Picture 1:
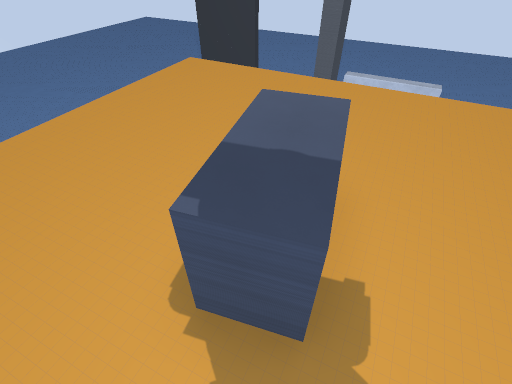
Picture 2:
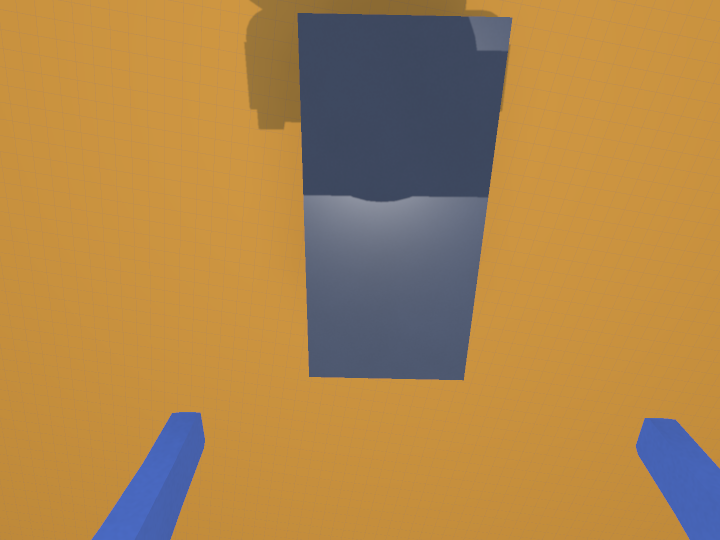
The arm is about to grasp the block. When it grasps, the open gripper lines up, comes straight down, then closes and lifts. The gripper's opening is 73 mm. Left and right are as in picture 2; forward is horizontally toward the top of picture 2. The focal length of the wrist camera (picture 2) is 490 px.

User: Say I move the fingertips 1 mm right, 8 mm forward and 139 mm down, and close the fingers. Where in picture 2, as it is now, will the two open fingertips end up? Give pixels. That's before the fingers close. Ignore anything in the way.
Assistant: [302, 174] and [477, 175]

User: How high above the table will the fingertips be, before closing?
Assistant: 42 mm

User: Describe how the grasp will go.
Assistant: It's held firmly, and lifts cleanly.
